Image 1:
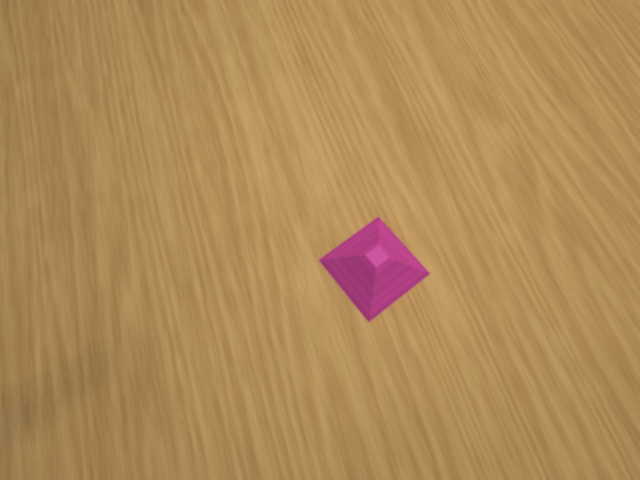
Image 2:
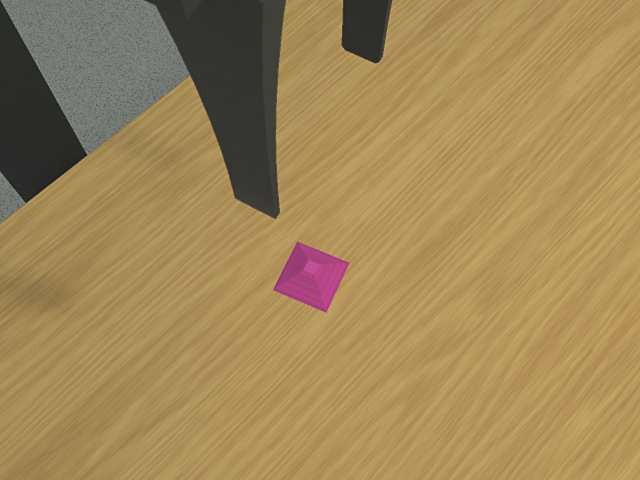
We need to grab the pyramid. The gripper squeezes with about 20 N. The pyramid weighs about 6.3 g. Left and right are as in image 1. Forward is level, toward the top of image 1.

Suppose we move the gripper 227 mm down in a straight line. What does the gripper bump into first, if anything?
The table
